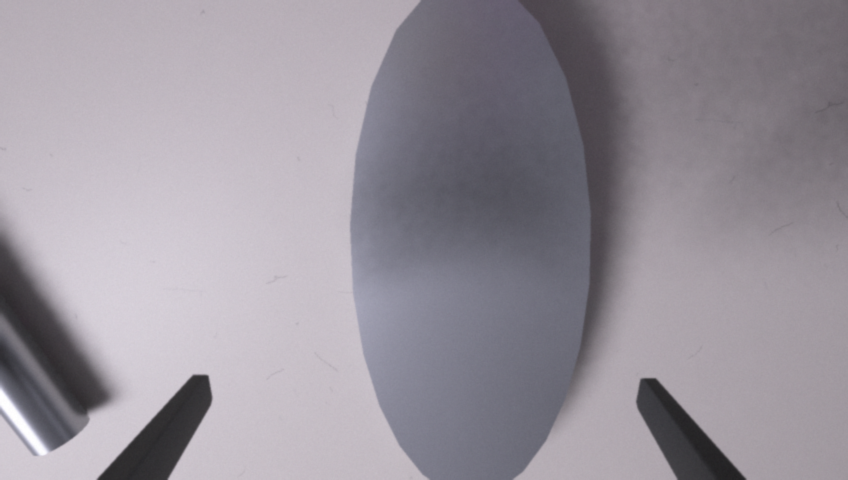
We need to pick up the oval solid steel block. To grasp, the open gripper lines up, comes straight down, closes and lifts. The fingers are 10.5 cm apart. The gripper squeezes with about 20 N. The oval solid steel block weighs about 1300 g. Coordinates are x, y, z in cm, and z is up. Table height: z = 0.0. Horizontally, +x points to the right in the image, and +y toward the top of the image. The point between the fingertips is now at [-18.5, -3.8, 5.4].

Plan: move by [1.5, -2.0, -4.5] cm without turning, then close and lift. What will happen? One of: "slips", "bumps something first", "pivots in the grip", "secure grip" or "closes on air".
pivots in the grip
